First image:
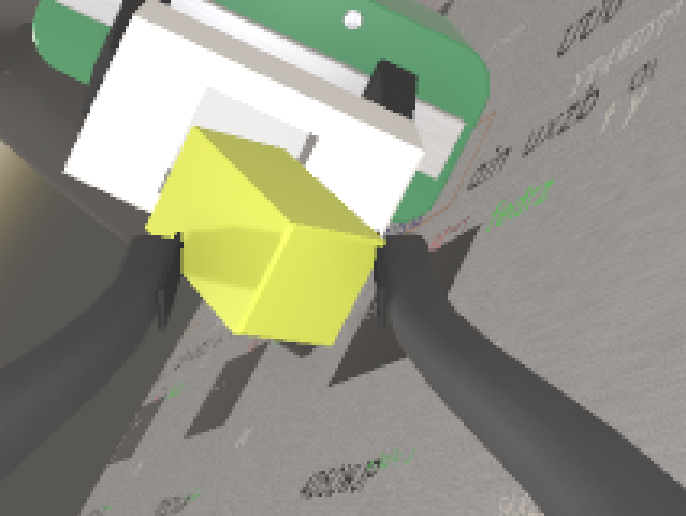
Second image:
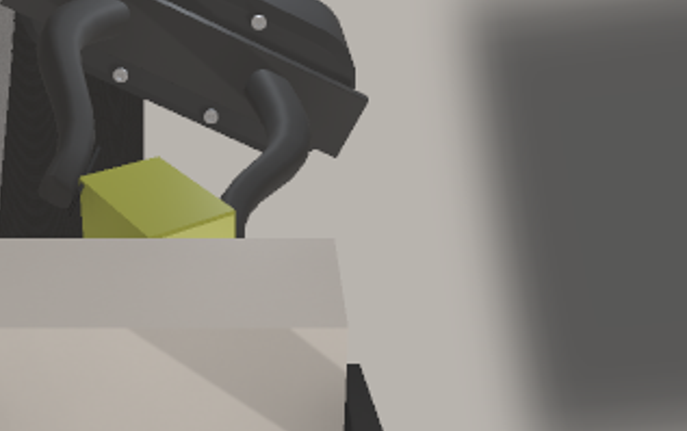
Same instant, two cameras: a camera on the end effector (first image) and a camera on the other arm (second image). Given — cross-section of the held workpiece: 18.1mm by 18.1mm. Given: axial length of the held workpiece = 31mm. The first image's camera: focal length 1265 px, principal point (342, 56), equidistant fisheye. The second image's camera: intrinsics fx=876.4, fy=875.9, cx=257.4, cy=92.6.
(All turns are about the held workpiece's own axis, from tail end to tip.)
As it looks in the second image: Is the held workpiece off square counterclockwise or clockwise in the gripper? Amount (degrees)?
counterclockwise, 31°

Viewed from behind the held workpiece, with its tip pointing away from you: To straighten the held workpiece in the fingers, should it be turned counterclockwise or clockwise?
counterclockwise

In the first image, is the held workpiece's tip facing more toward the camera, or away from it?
away
